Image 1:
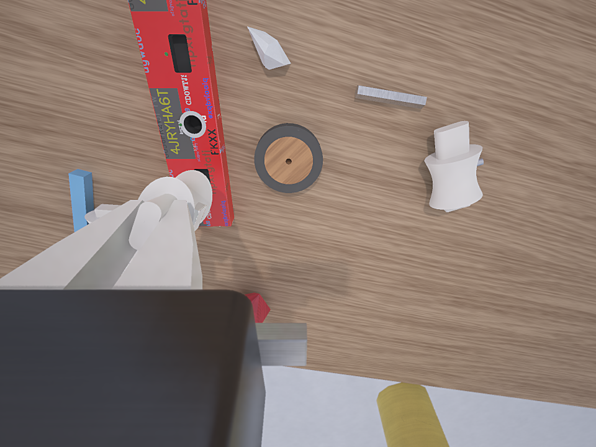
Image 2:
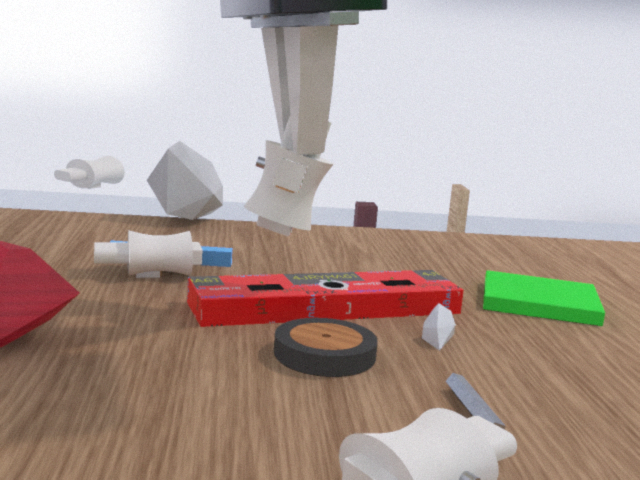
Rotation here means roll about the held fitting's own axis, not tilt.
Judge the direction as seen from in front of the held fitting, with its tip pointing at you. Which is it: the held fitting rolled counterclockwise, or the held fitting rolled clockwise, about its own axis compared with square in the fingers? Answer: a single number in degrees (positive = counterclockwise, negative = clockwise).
25
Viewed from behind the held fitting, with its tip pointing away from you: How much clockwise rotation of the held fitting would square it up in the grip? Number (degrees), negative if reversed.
-25
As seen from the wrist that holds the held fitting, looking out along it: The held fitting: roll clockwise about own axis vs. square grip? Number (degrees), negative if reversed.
25
